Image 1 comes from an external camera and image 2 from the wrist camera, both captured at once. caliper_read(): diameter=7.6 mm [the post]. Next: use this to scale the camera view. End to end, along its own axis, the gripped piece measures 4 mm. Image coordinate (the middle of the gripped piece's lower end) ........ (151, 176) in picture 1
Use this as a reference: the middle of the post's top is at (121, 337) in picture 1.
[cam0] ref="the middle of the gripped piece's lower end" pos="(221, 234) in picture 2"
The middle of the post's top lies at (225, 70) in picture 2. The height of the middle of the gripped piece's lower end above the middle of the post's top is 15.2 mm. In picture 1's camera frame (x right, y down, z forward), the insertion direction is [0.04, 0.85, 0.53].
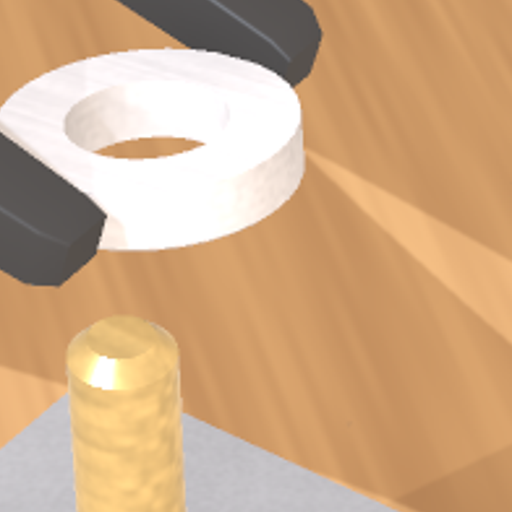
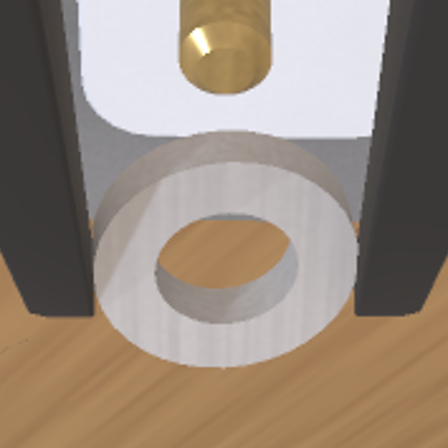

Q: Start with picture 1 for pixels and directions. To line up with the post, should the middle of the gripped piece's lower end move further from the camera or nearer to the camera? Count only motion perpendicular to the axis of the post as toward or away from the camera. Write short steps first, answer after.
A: Picture 1: leading end at (151, 176), post at (121, 337)
Picture 2: leading end at (221, 234), post at (225, 70)
Let g be the gap along the axis, d the offset away from picture 1's camera, and s the offset to the right in picture 1
s ≈ 2.6 mm
In picture 1 it looks 10.3 mm out along the axis: 0.78 g + 0.63 d = 10.3
In picture 2 it looks 12.4 mm out along the axis: 0.64 g - 0.48 d + 0.61 s = 12.4
Solving: g = 15.1 mm, d = -2.4 mm
Answer: further

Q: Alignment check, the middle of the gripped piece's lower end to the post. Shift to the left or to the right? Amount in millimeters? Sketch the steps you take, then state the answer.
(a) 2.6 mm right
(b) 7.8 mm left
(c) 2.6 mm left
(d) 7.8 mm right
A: Leading end at (151, 176), post at (121, 337)
Gap along the axis ≈ 15.2 mm
Pushed straight on, it lands at (160, 358)
Its miss has a component of 38.2 px to the right
Scale that way ≈ 14.86 px/mm
Offset = 38.2 / 14.86 = 2.6 mm
Answer: c

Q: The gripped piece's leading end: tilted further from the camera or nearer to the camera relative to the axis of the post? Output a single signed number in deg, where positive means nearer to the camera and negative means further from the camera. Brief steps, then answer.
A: Leading end at (151, 176)
10 mm back along its center line: (140, 39)
If it were straight, that would be at (145, 50)
The difference has a component of 11.7 px further from the camera
At about 8.84 px/mm, that's 11.7 / 8.84 = 1.3 mm
Its rear end leans asin(1.3 / 10) = 7° that way, so its leading end points nearer to the camera
Answer: 7
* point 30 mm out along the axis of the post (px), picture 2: (227, 348)
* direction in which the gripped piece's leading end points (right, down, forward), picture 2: [-0.09, -0.67, 0.74]
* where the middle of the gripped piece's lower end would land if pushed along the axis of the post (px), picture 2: (221, 104)
